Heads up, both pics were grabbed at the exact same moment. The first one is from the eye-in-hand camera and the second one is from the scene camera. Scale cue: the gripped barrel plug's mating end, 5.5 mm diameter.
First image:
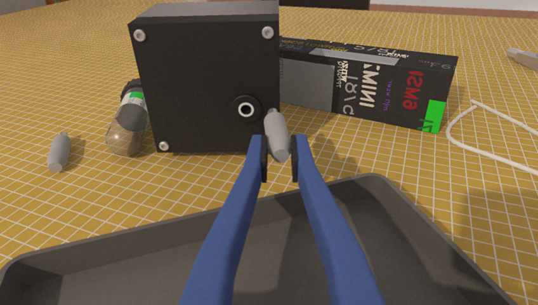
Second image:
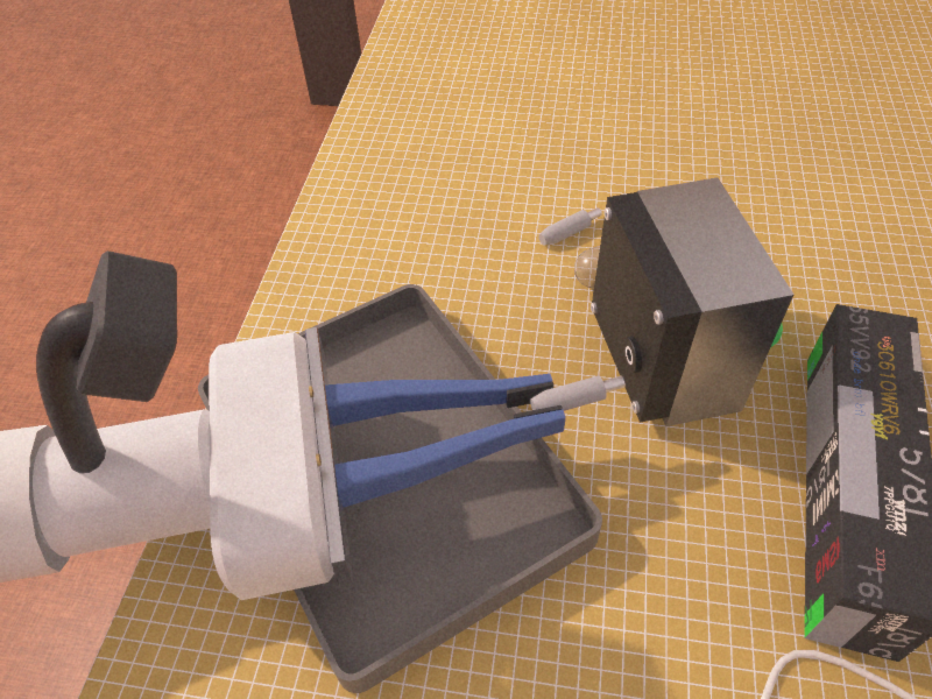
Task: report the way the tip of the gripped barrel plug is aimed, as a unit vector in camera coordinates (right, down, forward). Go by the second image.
[0.95, -0.25, 0.17]
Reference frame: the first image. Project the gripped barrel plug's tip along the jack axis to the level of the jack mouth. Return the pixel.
[272, 105]
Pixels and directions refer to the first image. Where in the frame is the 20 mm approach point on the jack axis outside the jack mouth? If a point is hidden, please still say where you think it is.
[243, 126]
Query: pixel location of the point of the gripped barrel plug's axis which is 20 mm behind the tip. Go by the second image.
[582, 392]
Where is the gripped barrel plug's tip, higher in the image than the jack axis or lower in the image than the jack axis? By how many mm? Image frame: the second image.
11.2 mm lower
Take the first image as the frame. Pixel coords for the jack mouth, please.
[246, 109]
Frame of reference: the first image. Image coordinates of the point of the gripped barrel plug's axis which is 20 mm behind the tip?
[276, 130]
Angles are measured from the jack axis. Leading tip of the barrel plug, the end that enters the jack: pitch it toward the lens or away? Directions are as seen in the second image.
Toward the lens
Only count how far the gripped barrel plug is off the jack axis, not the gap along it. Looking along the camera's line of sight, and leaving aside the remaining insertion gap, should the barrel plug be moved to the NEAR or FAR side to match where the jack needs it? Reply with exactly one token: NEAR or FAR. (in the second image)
FAR
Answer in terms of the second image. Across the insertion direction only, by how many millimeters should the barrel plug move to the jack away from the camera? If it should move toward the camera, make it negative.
+10.4 mm
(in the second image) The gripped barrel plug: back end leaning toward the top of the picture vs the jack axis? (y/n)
No
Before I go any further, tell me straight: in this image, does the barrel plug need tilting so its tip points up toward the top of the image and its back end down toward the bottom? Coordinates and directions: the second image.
No
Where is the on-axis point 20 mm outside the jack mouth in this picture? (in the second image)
[587, 363]
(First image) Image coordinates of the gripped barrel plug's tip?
[272, 112]
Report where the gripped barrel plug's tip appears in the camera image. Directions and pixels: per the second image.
[623, 381]
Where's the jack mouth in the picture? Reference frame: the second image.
[629, 355]
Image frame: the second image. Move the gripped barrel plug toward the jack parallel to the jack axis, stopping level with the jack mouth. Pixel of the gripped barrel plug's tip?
[641, 377]
